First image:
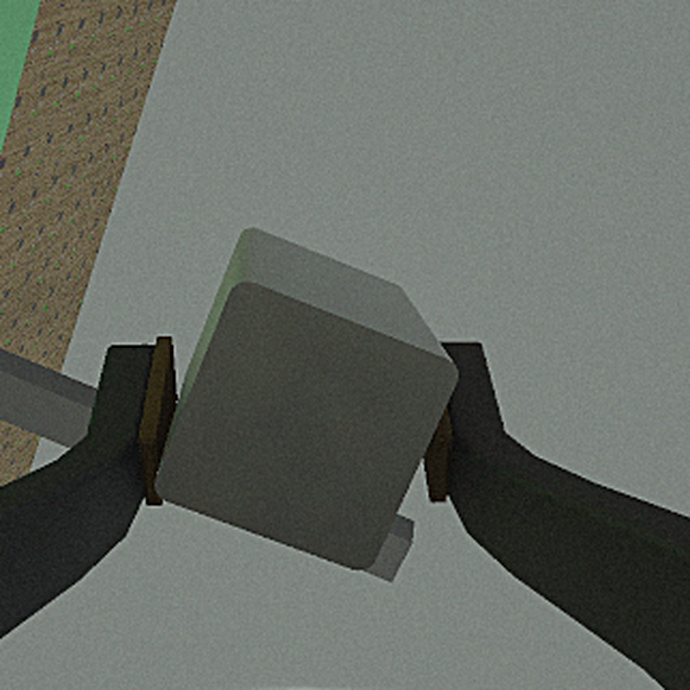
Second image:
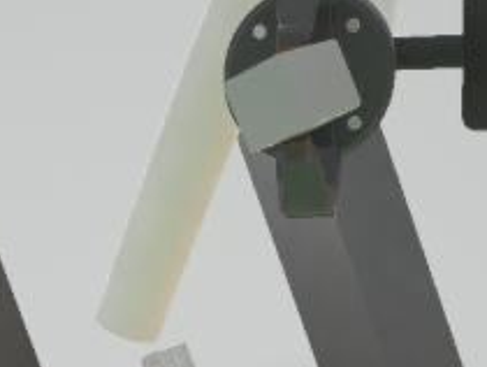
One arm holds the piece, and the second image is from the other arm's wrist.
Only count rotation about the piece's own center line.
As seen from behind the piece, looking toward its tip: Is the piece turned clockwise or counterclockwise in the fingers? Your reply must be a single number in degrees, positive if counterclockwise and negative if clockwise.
-22.6
